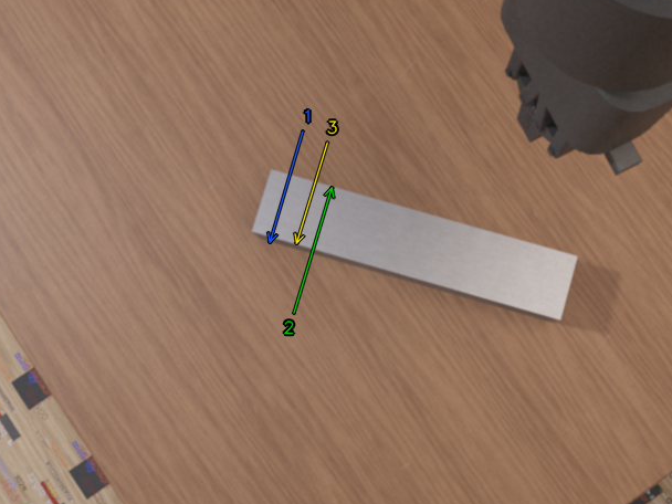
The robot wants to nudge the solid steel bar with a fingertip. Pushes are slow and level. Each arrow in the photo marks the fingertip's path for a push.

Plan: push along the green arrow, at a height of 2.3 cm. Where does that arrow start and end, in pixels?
From (293, 313) to (331, 187)

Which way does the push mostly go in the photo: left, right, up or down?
up

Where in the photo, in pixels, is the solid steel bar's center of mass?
(413, 247)

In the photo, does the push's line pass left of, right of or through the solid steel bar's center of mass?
Left of it

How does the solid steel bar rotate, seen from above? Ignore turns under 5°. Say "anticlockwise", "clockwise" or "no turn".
clockwise
